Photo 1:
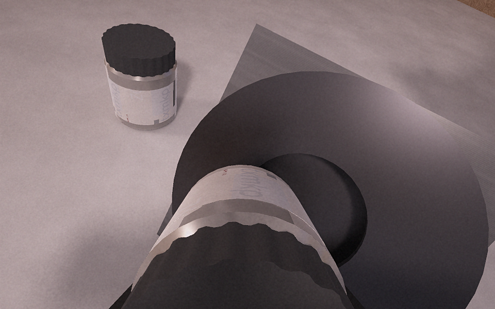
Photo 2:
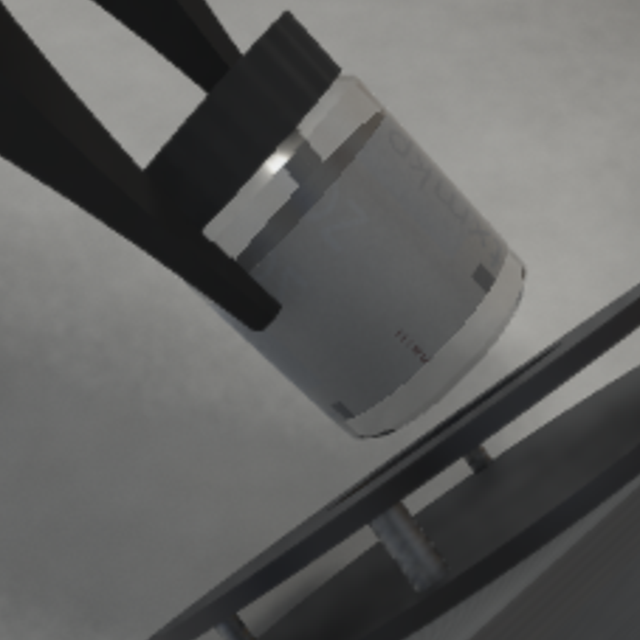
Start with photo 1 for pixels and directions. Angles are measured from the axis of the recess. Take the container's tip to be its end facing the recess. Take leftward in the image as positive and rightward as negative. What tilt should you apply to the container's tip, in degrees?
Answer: -21°
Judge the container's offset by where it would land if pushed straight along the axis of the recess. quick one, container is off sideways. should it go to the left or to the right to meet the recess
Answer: to the right
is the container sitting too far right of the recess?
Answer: no
